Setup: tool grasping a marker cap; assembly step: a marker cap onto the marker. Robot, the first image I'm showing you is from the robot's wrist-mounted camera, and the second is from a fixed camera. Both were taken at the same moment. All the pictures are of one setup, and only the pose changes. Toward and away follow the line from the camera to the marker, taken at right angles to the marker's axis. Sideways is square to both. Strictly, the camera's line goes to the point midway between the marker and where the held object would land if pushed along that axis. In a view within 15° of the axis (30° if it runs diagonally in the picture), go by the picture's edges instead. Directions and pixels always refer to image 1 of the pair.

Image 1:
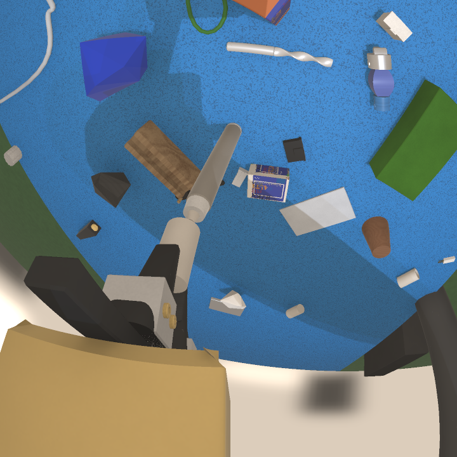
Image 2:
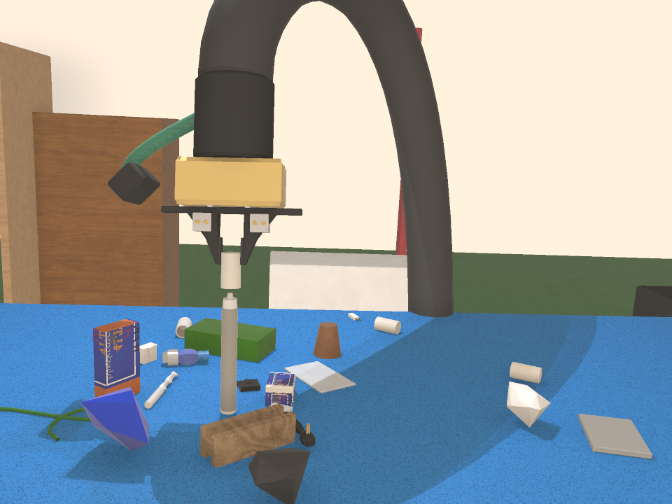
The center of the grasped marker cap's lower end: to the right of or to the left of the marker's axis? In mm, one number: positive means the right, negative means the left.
-1.7
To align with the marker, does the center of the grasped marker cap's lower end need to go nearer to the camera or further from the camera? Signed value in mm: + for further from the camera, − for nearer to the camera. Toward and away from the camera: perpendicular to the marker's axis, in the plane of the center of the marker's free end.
-1.9
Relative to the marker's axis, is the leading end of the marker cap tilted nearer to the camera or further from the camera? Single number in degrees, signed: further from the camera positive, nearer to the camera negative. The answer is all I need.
4
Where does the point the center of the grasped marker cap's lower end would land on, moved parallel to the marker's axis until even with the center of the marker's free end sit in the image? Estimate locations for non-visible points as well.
(186, 222)
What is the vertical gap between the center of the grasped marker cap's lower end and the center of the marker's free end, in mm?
5.4 mm

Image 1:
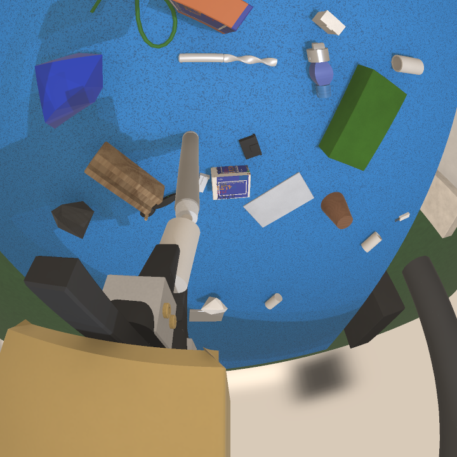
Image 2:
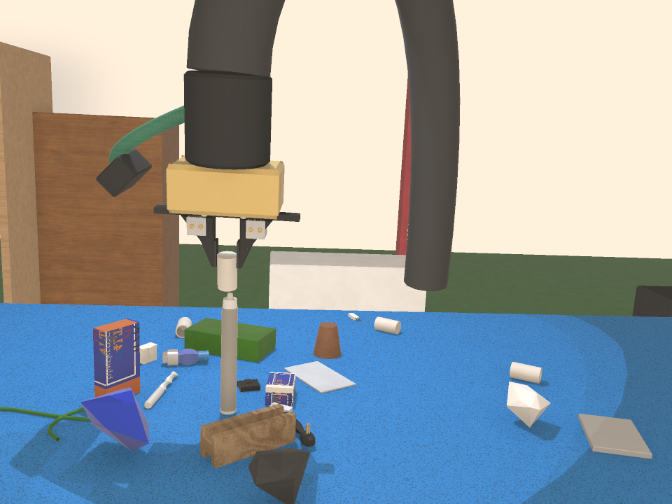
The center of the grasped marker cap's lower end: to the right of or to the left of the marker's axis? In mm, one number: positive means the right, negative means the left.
-1.7
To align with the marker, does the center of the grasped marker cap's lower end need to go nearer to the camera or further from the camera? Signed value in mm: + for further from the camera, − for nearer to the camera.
2.1
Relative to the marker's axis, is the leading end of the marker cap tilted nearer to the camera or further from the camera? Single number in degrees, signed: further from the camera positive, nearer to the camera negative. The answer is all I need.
-3
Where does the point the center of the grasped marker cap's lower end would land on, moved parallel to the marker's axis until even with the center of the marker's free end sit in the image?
(183, 222)
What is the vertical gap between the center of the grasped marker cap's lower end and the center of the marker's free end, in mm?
5.4 mm

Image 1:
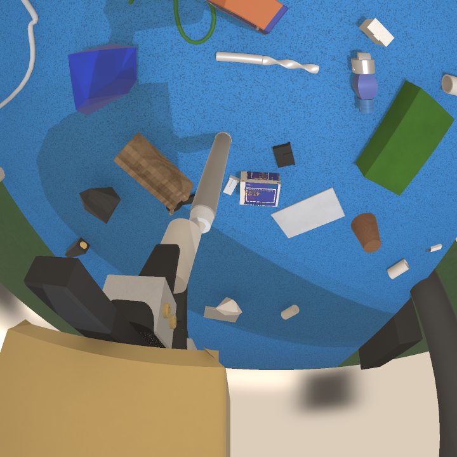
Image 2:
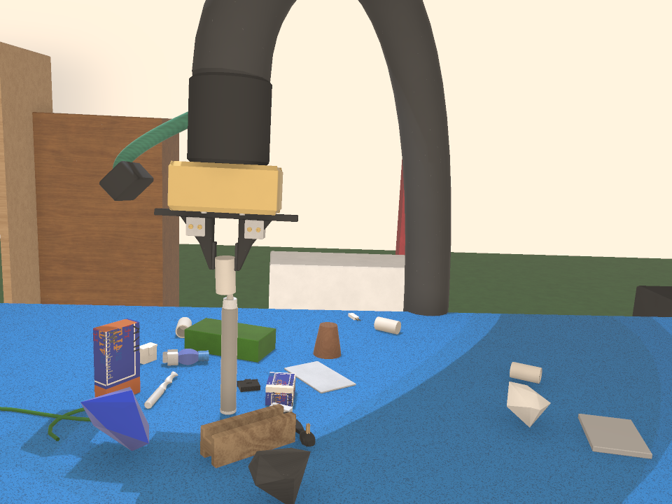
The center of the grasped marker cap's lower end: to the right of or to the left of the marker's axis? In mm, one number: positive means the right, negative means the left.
-6.9
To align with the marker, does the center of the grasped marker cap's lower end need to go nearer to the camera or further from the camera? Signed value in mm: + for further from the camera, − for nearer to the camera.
0.9
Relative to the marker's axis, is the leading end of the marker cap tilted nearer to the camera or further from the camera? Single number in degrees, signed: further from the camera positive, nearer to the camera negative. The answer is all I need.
1
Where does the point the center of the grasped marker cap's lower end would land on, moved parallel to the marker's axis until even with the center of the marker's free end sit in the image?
(185, 228)
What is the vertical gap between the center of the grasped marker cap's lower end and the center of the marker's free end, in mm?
1.9 mm
